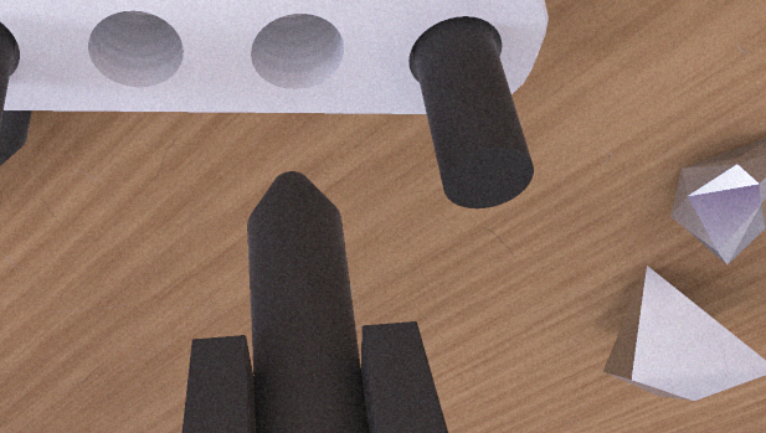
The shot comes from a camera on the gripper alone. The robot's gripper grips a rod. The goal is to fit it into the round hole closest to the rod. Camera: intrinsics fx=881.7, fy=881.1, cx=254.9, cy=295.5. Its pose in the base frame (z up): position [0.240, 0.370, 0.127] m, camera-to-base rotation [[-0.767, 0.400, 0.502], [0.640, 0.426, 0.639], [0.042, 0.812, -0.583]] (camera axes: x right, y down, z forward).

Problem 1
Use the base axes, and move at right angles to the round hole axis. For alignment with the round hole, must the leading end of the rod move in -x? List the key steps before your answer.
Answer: Move right ≈ 2.7 mm, along [-0.83, 0.55, 0.00]
Move away from the camera ≈ 0.7 mm, along [0.55, 0.83, 0.00]
x: 2.7 × -0.83 + 0.7 × 0.55 = -1.9 mm
Answer: yes
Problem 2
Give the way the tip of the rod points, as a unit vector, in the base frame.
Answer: [0.01, 0.01, -1.00]
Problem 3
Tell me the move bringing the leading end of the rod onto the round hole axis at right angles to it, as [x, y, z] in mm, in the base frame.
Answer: [-1.9, 2.1, 0.0]
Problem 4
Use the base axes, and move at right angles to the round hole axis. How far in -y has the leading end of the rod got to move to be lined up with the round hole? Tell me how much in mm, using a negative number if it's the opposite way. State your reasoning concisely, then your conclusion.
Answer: Move right ≈ 2.7 mm, along [-0.83, 0.55, 0.00]
Move away from the camera ≈ 0.7 mm, along [0.55, 0.83, 0.00]
y: 2.7 × 0.55 + 0.7 × 0.83 = 2.1 mm
Answer: -2.1
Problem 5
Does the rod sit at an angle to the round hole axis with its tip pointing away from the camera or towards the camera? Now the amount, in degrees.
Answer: away, 1°
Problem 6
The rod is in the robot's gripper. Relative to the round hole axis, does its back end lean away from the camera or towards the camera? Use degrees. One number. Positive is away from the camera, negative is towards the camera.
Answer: -1
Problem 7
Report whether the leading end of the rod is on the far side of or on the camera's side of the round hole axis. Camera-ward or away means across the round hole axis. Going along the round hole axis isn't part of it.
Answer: camera's side
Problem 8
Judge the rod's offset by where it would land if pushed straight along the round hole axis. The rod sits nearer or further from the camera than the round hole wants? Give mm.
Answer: Nearer, 0.7 mm.
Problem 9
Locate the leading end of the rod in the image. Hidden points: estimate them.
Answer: (290,183)
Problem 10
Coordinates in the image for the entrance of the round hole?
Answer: (297,52)
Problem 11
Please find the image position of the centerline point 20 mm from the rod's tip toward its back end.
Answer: (301,304)
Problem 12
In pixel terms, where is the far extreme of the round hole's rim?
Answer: (300,88)
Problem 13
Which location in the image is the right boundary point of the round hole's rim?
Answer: (344,47)
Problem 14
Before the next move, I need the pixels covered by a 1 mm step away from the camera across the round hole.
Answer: 5.3
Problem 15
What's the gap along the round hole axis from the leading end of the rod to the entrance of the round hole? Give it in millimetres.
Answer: 27.1 mm
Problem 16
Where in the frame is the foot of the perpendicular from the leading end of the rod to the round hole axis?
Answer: (311,184)
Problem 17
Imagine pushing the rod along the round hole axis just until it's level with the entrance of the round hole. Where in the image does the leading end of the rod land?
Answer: (279,51)
